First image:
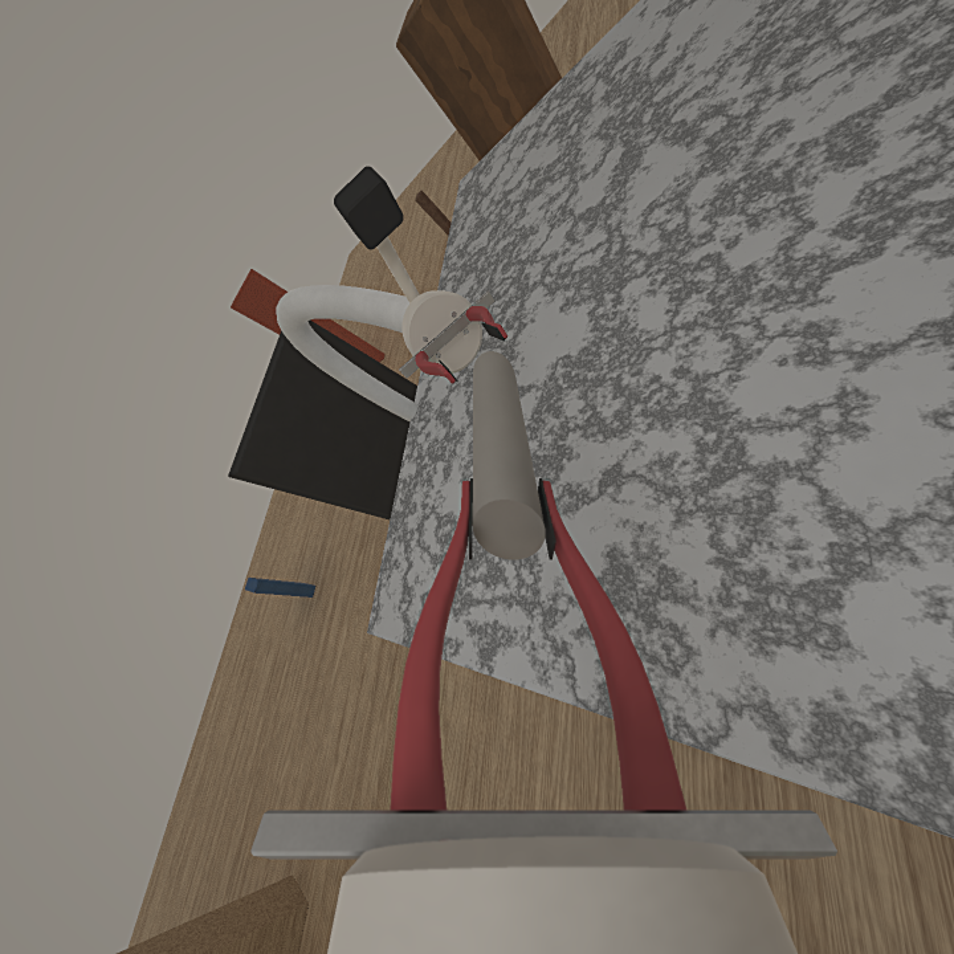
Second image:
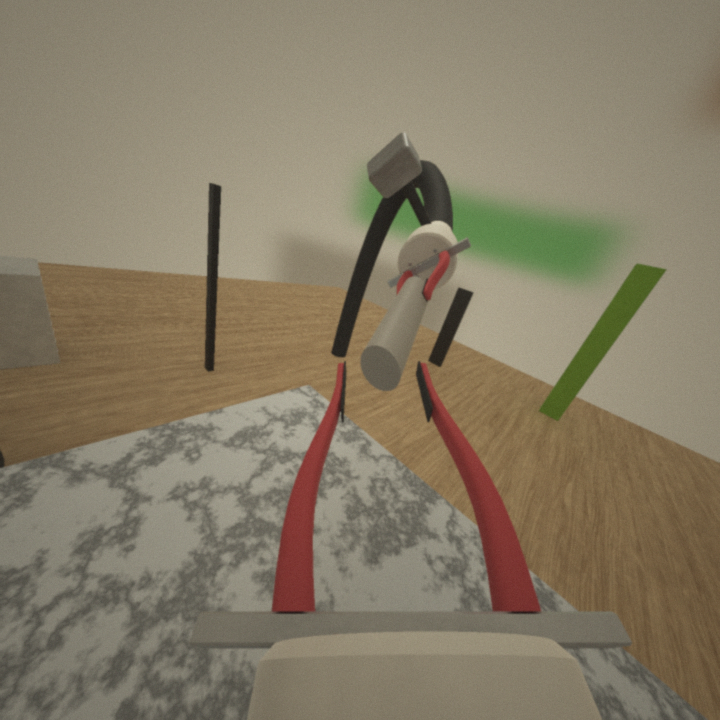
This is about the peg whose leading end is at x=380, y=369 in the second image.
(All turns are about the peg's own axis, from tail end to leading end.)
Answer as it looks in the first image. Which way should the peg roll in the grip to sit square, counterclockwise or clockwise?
Clockwise
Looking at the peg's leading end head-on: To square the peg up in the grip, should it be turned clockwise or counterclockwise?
Counterclockwise
